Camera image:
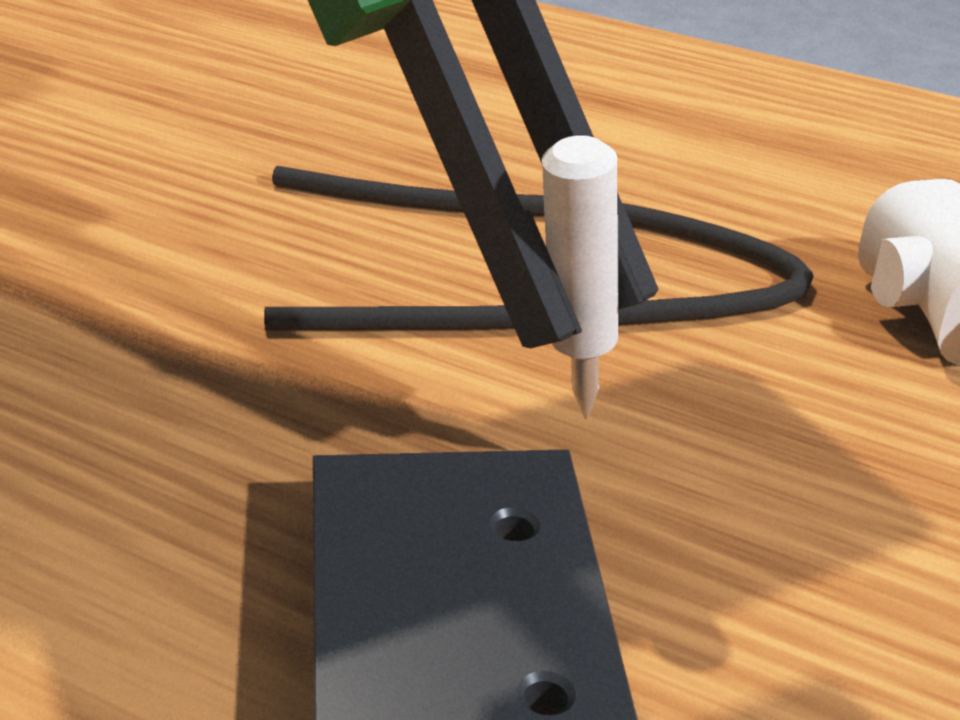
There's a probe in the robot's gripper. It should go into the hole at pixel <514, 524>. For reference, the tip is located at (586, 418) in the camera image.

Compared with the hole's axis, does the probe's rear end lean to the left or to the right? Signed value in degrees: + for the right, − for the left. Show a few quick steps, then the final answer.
Tip at (586, 418)
50 mm back along its center line: (580, 215)
If it were straight, that would be at (610, 202)
The difference has a component of 28.9 px to the left
At about 5.42 px/mm, that's 28.9 / 5.42 = 5.3 mm
Its rear end leans asin(5.3 / 50) = 6° that way, so its tip points to the right
=> -6

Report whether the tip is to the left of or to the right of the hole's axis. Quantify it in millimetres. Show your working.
Tip at (586, 418), hole at (514, 524)
Gap along the axis ≈ 1.7 mm
Pushed straight in, it lands at (585, 424)
Its miss has a component of 60.2 px to the right
Scale that way ≈ 5.07 px/mm
Offset = 60.2 / 5.07 = 11.9 mm
=> right, 11.9 mm

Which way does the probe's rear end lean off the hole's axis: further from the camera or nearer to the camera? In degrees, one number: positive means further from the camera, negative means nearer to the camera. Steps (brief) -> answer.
If it were straight, the probe would be seen about 54° from end-on
It's seen about 48° from end-on
Its rear end leans 54 - 48 = 6° nearer to the camera, so its tip points further from the camera
=> -6

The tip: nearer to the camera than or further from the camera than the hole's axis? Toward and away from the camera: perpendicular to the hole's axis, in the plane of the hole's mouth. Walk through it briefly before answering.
Tip at (586, 418), hole at (514, 524)
Gap along the axis ≈ 1.7 mm
Pushed straight in, it lands at (585, 424)
Its miss has a component of 105.9 px further from the camera
Scale that way ≈ 3.14 px/mm
Offset = 105.9 / 3.14 = 33.7 mm
=> further
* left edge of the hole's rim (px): (495, 522)
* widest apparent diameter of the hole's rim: 39 px
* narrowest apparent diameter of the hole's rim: 25 px
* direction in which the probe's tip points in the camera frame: [0.07, 0.77, 0.64]
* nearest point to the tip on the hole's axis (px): (515, 517)
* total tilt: 9°
